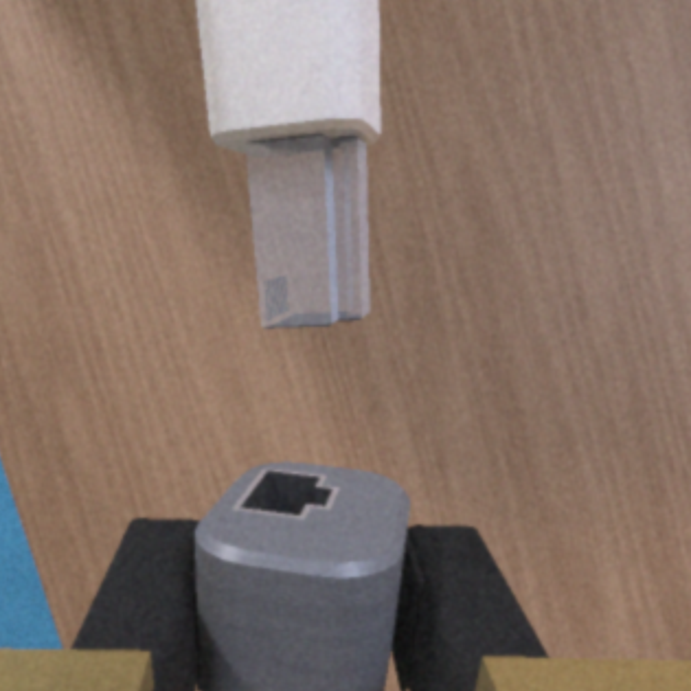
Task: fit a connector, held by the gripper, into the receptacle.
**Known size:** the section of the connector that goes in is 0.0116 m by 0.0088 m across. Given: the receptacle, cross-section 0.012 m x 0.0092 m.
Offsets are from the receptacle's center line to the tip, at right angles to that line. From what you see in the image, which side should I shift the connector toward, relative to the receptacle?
The left
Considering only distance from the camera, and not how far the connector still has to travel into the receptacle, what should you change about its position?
Move it farther from the camera
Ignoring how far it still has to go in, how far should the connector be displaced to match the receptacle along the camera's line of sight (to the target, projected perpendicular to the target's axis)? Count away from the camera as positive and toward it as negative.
+4.1 mm
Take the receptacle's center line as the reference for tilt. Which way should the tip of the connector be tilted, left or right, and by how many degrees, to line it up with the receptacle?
Left, 6 degrees
